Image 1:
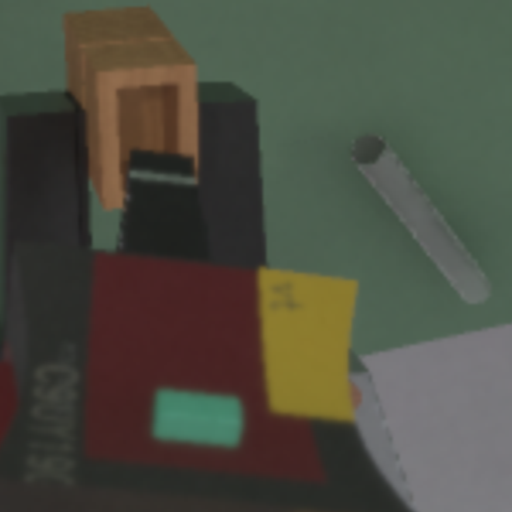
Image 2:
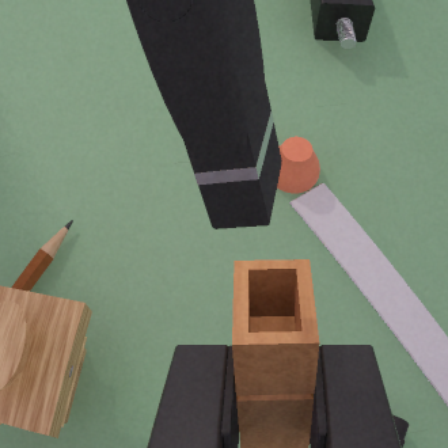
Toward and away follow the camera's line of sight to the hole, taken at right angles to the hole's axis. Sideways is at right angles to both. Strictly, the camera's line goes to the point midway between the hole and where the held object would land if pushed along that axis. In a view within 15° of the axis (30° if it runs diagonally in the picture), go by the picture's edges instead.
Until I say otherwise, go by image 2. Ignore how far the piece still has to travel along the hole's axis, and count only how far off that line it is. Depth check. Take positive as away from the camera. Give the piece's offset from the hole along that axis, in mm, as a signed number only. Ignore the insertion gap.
-0.9

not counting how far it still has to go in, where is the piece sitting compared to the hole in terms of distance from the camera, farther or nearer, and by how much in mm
nearer, 0.9 mm

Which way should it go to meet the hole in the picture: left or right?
Right

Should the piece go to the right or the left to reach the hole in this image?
The right

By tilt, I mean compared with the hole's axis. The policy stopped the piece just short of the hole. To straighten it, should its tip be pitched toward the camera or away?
Its tip should be pitched toward the camera.

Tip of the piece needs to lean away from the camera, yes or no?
No

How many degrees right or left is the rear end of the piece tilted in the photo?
10.4° left.

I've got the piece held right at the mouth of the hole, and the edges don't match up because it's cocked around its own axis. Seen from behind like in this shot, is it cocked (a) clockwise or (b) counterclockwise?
a

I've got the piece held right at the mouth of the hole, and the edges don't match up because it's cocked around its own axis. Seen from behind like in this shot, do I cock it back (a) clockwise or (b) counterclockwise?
b
